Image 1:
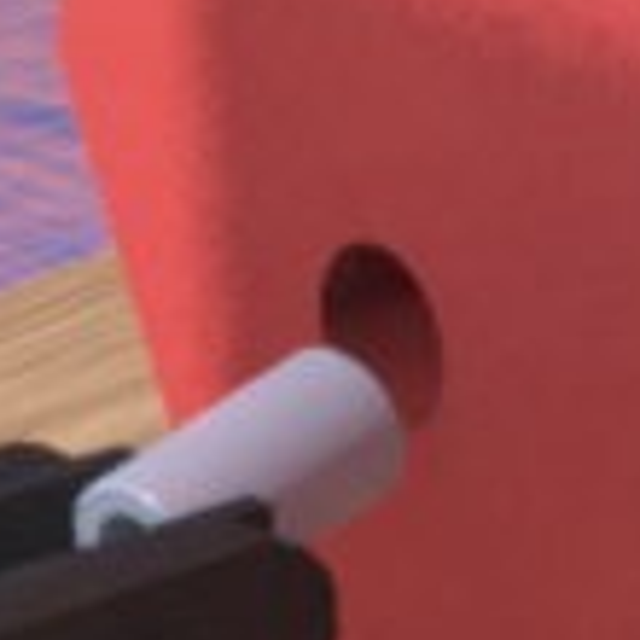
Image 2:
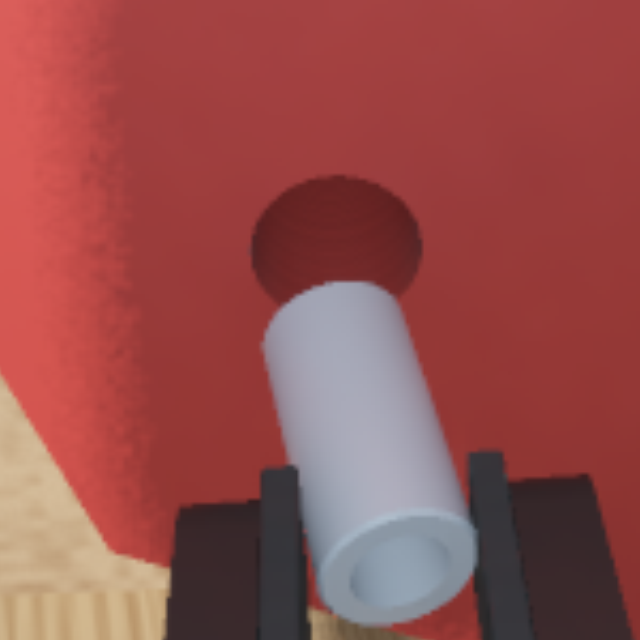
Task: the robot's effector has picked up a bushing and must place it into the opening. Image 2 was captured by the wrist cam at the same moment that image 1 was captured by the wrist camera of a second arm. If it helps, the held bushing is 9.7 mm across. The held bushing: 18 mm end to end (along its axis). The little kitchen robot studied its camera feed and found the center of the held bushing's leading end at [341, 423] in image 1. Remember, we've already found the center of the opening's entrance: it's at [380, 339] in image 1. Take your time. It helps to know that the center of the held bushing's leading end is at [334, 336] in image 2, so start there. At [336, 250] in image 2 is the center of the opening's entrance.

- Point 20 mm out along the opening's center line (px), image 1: [100, 421]
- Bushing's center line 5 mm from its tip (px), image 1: [287, 460]
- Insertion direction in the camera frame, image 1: [0.71, -0.33, 0.63]
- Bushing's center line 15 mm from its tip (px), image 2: [388, 528]
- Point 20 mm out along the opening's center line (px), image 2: [345, 464]
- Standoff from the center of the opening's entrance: 2.9 mm
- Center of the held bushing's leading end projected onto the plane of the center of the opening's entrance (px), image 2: [333, 308]
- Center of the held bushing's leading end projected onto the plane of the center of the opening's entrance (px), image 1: [380, 411]
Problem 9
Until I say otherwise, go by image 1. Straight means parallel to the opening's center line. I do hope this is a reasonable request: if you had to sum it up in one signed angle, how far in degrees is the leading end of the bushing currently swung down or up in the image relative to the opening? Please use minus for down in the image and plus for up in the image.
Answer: +13°
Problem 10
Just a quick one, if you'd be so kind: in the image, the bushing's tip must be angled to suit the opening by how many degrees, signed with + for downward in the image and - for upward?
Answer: +13°
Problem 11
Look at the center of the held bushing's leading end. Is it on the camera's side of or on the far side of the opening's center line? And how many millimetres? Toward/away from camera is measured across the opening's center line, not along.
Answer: Far side, 2.3 mm
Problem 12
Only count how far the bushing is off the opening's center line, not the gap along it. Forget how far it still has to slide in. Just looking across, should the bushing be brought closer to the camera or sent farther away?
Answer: closer
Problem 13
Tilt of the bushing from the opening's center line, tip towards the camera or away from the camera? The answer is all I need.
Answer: Away
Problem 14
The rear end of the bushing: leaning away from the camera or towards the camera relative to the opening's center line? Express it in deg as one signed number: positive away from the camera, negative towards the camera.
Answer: -6
